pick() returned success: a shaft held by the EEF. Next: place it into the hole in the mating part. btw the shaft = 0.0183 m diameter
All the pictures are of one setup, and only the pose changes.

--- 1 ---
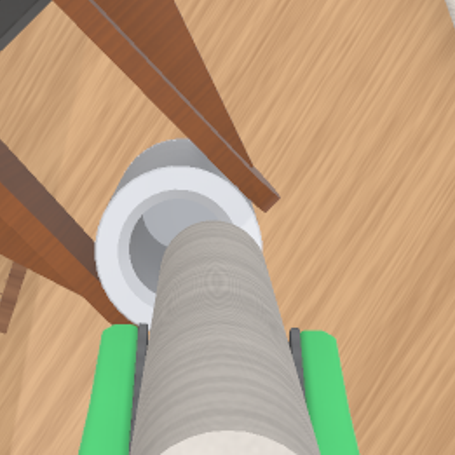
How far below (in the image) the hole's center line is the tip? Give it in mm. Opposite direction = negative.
0.9
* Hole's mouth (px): (178, 251)
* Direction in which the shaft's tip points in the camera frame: [0.03, 0.07, 1.00]

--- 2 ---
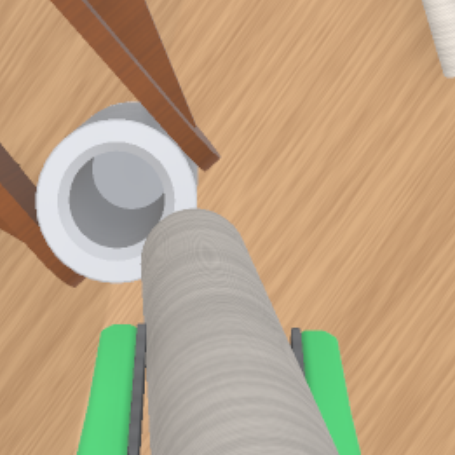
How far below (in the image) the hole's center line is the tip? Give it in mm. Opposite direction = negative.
6.9
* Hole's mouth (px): (116, 201)
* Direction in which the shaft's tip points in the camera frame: [-0.04, 0.02, 1.00]

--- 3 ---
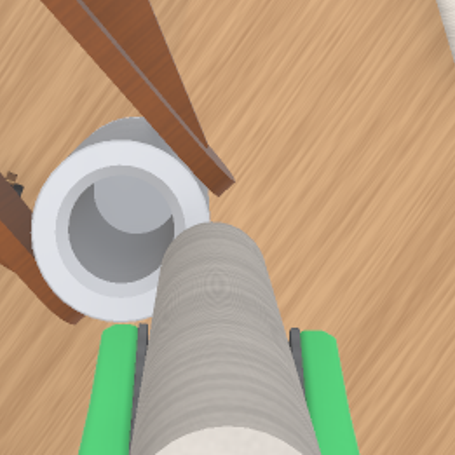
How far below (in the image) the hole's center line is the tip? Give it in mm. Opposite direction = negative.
7.3
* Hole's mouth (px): (120, 231)
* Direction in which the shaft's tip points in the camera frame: [0.03, 0.08, 1.00]

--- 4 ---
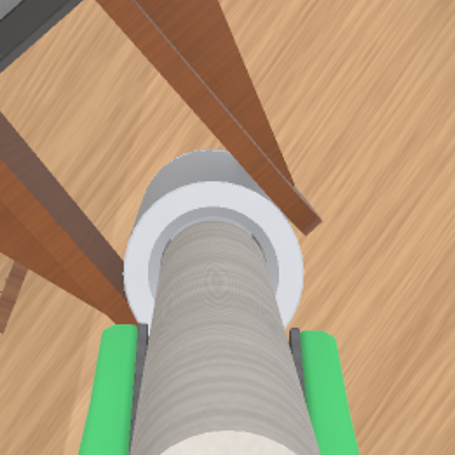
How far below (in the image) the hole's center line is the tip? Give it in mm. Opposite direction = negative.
0.0
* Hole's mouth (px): (213, 273)
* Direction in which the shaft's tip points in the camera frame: [0.03, 0.07, 1.00]

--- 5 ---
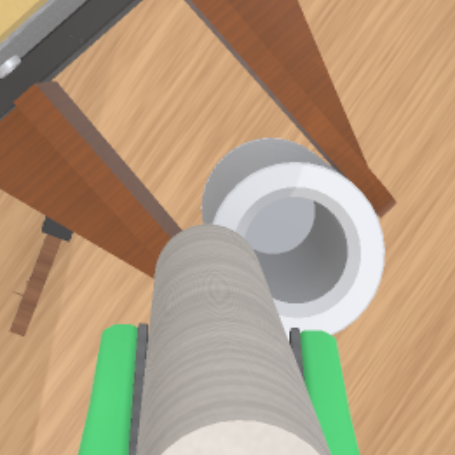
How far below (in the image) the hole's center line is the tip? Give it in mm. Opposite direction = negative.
3.5
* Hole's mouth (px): (296, 252)
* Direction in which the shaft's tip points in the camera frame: [0.01, 0.08, 1.00]

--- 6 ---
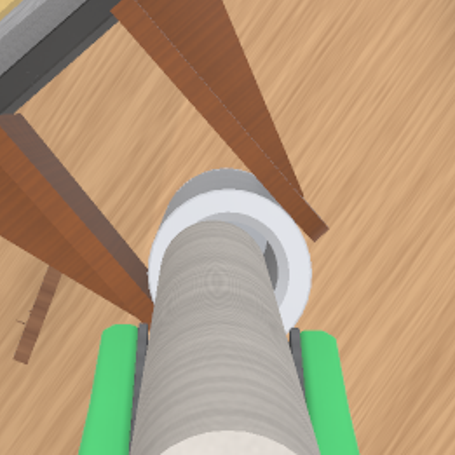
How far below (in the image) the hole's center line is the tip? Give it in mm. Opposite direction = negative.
-3.2
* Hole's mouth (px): (229, 272)
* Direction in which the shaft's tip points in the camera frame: [0.03, 0.07, 1.00]

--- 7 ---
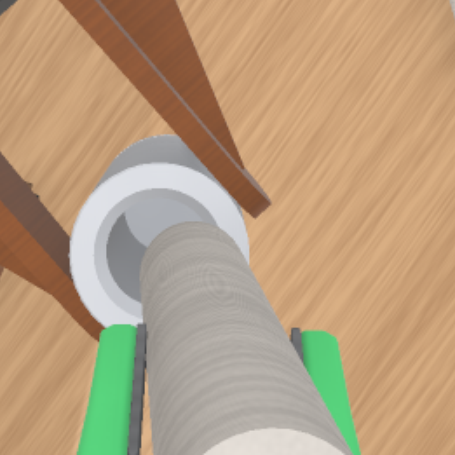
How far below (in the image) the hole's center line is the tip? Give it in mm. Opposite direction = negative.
3.3
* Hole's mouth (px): (159, 254)
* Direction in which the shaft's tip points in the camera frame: [-0.04, 0.07, 1.00]

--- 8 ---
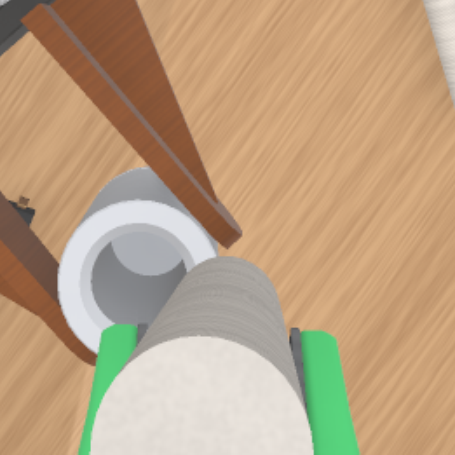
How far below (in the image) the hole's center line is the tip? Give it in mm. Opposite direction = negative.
-0.2
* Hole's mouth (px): (138, 283)
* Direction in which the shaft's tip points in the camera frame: [0.07, 0.20, 0.98]
